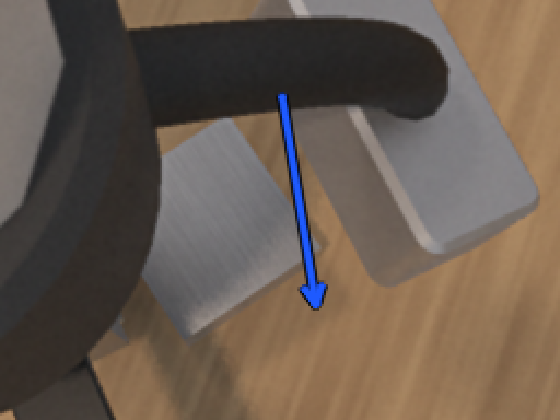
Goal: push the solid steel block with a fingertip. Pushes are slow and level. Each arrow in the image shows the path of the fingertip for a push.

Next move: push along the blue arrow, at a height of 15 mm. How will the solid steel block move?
It slides, and turns clockwise by about 20° (seen from above).
